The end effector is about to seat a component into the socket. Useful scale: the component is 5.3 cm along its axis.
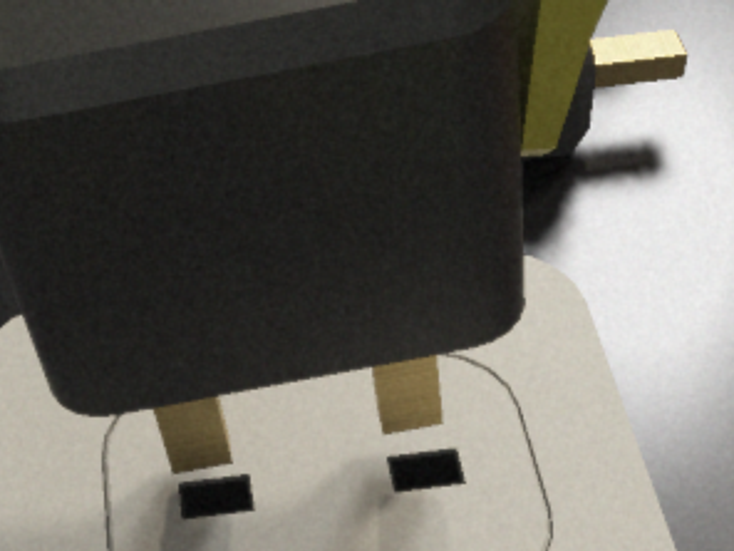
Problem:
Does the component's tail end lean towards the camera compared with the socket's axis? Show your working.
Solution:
If it were straight, the component would be seen about 44° from end-on
It's seen about 43° from end-on
Its tail end leans 44 - 43 = 1° towards the camera, so its lower end points away from the camera
Answer: yes
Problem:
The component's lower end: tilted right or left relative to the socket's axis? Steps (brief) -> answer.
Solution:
Lower end at (305, 438)
30 mm back along its center line: (261, 212)
If it were straight, that would be at (290, 203)
The difference has a component of 29.0 px left
At about 11.26 px/mm, that's 29.0 / 11.26 = 2.6 mm
Its tail end leans asin(2.6 / 30) = 5° that way, so its lower end points right
Answer: right
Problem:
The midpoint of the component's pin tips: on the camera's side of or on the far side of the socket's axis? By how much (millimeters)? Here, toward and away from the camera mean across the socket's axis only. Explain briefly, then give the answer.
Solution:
Lower end at (305, 438), socket at (321, 483)
Gap along the axis ≈ 2.9 mm
Pushed straight in, it lands at (307, 458)
Its miss has a component of 26.0 px away from the camera
Scale that way ≈ 7.04 px/mm
Offset = 26.0 / 7.04 = 3.7 mm
Answer: 3.7 mm to the far side
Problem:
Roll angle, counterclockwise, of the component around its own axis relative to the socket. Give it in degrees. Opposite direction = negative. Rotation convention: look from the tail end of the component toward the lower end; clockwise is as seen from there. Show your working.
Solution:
Across its lower end, its midline runs from (172, 463) to (440, 413)
Matched to the socket, that would run from (172, 463) to (440, 413)
So it's rolled about 0°
Answer: 0
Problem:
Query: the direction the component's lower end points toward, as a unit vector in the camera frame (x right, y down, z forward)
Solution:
[0.13, 0.59, 0.80]
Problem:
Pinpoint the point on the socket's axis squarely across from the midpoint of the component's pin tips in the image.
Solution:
(320, 463)
